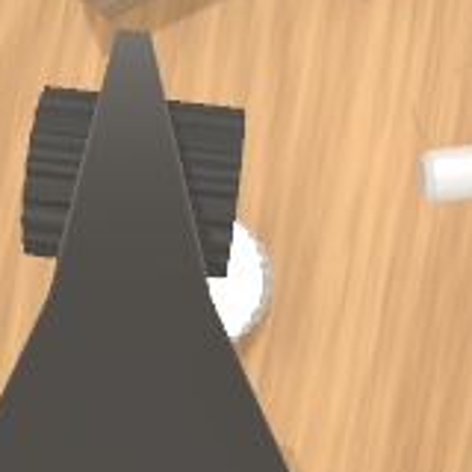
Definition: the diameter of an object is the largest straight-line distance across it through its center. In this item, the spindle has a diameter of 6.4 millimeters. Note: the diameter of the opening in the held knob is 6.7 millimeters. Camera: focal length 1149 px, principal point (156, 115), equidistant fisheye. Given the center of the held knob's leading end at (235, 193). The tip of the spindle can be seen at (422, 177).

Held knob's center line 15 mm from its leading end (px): (108, 179)
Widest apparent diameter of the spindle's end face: 36 px
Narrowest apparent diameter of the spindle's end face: 7 px
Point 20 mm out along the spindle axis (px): (261, 196)
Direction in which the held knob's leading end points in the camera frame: [0.99, 0.11, -0.04]
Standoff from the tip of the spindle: 23.2 mm
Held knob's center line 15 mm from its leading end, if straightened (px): (108, 207)
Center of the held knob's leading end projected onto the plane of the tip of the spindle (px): (427, 171)
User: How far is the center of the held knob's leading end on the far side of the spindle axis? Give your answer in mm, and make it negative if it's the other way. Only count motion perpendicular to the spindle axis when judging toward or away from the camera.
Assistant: -3.1
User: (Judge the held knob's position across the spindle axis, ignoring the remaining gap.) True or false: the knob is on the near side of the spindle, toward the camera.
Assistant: True
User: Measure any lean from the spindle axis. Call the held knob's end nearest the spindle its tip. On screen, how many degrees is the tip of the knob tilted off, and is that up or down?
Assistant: 13°, down
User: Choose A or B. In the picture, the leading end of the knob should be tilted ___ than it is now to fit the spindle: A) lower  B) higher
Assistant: B
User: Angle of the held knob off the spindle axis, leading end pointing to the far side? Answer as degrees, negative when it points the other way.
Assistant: 0
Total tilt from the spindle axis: 13°
